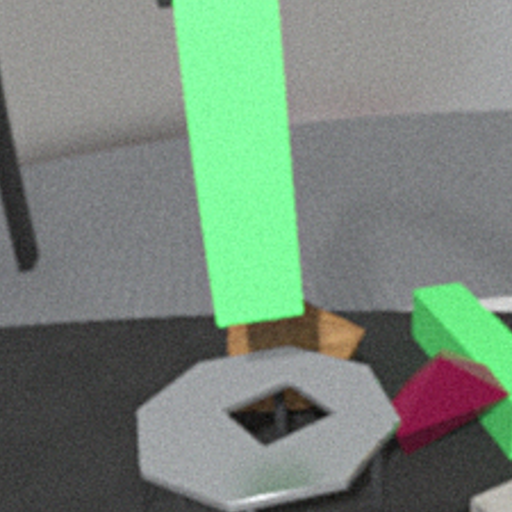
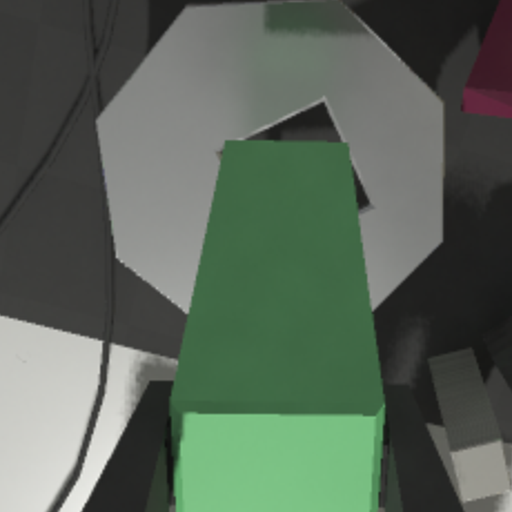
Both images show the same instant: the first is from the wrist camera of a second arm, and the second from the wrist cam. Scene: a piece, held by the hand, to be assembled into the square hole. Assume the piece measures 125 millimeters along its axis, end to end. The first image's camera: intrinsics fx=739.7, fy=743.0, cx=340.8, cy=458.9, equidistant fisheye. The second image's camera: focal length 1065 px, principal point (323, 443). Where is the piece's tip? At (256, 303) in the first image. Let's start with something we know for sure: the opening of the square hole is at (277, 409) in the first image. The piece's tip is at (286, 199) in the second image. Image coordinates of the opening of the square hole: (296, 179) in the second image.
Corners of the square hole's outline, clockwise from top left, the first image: (220, 407), (288, 377), (336, 410), (265, 445)
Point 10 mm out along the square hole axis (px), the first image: (274, 386)
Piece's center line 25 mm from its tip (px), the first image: (248, 237)
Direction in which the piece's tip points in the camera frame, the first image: [0.05, 0.77, 0.63]
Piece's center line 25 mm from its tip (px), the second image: (285, 236)
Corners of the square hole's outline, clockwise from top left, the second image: (219, 152), (323, 101), (371, 205), (270, 252)
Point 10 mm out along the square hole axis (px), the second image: (296, 190)
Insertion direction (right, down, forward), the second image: [-0.02, -0.50, 0.86]
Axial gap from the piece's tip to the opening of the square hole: 40 mm
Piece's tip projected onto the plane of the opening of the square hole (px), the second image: (287, 153)
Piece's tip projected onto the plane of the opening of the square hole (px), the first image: (269, 400)
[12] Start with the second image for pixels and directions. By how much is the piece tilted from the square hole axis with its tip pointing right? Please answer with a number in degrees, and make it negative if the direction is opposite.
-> 0.1
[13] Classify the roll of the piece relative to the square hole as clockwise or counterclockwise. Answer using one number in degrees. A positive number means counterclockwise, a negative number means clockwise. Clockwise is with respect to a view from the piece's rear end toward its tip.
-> -26.6
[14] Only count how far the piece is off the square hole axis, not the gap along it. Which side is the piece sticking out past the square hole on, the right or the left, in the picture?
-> left
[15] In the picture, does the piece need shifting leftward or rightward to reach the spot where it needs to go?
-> It needs shifting rightward.
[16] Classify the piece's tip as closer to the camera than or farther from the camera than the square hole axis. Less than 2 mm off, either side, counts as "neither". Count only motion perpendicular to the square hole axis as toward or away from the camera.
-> Closer
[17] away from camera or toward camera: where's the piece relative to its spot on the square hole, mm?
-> toward camera, 7 mm
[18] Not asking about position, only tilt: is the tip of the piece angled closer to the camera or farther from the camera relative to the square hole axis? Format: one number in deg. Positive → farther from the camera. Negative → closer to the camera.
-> -1.4
